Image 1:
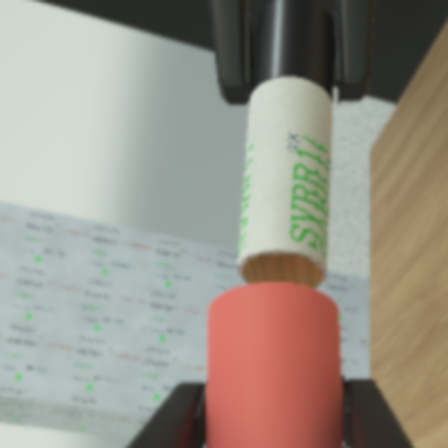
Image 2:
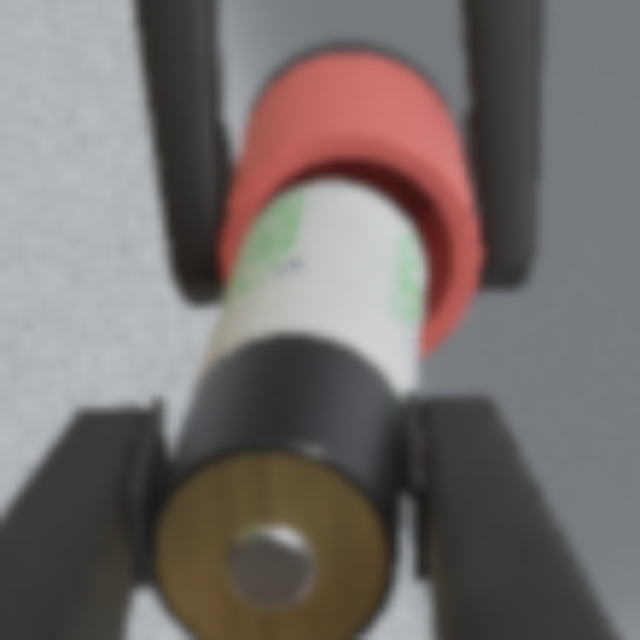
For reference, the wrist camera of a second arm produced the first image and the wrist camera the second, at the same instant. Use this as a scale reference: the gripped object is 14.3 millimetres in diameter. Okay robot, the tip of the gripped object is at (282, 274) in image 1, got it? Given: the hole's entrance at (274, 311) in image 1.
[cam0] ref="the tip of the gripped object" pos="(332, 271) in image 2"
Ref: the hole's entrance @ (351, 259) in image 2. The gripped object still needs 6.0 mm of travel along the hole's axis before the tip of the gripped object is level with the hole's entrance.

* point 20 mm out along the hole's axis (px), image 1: (272, 201)
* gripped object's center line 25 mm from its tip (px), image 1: (289, 144)
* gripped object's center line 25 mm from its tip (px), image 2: (306, 392)
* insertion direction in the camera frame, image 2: [-0.05, -0.41, 0.91]
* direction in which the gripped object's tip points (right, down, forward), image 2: [0.01, -0.43, 0.90]
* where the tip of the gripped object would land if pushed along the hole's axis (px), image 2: (332, 249)
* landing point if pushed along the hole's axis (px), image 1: (282, 309)

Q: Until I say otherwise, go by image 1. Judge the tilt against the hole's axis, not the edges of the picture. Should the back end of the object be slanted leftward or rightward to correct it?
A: It should be slanted leftward.

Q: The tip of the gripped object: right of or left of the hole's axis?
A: right

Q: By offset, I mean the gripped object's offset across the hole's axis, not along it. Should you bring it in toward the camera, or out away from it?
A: Out away from it

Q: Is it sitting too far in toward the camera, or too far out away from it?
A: Too far in toward the camera

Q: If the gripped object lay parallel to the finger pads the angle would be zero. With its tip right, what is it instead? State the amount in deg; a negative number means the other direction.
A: -4

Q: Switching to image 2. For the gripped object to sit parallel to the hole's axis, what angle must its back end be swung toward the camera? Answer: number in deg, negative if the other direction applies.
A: 1
